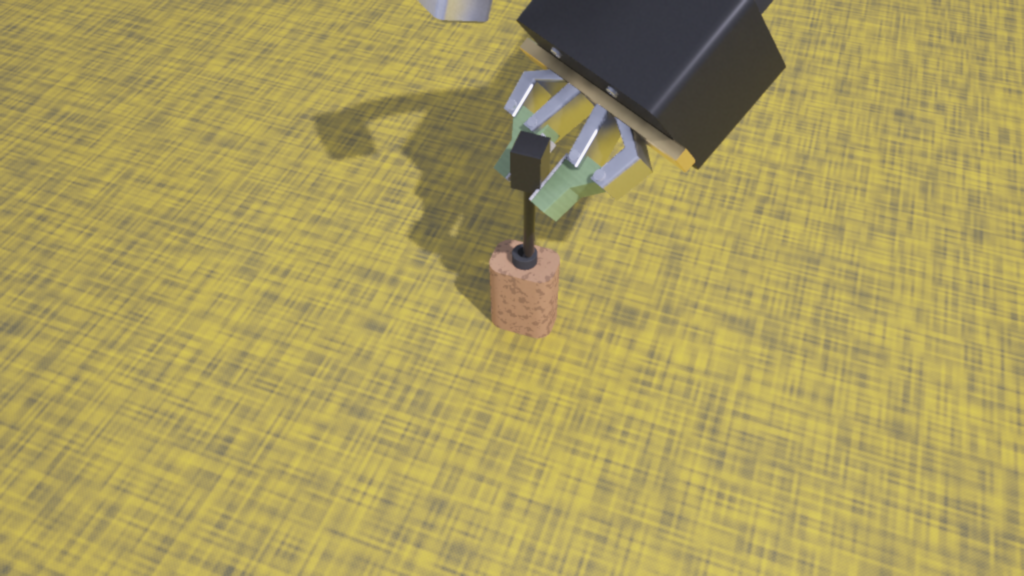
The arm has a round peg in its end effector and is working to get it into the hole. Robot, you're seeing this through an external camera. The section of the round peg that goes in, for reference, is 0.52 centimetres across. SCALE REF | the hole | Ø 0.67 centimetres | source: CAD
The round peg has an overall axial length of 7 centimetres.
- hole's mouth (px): (524, 252)
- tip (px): (528, 254)
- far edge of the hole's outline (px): (524, 246)
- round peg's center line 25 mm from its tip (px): (529, 219)
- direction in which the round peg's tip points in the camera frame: [0.01, 0.59, 0.81]
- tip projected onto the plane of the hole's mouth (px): (528, 257)
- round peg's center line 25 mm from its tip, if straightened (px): (529, 215)
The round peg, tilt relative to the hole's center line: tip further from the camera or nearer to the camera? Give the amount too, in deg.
4.6° further
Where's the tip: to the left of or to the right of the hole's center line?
right
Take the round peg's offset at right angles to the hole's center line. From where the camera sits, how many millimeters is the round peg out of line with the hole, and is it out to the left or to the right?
1.9 mm, to the right
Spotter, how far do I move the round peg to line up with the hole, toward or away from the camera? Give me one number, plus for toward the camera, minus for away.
-3.2 mm
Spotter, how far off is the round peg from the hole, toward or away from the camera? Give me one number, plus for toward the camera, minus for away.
+3.2 mm
